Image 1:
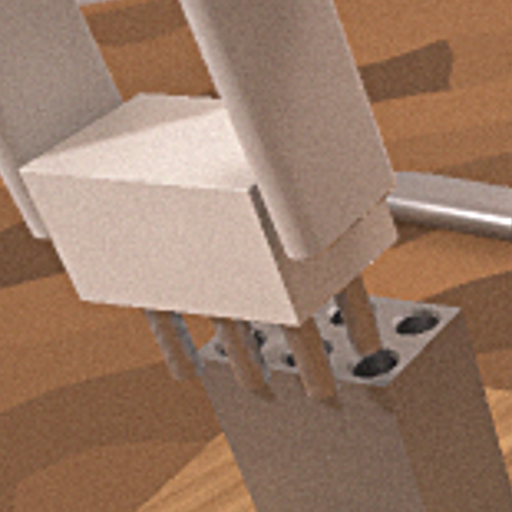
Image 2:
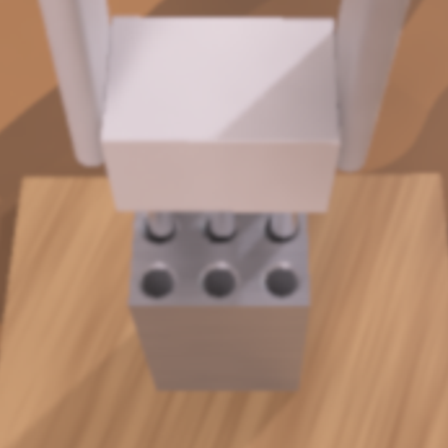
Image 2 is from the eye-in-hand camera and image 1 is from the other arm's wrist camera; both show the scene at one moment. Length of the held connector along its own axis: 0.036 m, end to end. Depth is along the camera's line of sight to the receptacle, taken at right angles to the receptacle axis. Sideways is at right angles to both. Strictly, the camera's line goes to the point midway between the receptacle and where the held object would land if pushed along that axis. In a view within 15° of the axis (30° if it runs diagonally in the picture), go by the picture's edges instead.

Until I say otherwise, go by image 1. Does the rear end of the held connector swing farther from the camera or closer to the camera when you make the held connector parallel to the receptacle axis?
closer

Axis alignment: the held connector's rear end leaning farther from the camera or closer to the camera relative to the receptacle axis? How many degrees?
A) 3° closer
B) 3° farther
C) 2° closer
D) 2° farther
D

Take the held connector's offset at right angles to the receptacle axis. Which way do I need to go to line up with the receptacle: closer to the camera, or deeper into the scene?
Deeper into the scene.

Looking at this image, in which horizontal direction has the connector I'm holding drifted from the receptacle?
To the left.

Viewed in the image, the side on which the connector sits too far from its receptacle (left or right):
Left

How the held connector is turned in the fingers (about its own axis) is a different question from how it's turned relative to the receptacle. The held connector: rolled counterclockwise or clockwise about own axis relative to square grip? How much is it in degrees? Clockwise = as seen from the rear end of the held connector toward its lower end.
0°
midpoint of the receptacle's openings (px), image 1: (328, 332)
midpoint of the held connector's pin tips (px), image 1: (279, 359)
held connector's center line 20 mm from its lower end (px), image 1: (231, 241)
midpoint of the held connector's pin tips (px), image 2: (223, 199)
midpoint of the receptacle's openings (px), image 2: (219, 253)
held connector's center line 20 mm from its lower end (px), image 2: (222, 137)
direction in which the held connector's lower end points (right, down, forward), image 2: [0.00, 0.40, 0.92]
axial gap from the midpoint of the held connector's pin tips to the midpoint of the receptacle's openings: 2.0 mm
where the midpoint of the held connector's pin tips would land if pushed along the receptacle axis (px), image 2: (223, 205)
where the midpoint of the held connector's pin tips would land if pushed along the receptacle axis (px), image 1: (283, 370)

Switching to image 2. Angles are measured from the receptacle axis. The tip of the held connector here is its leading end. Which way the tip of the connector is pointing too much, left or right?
It points too much to the left.
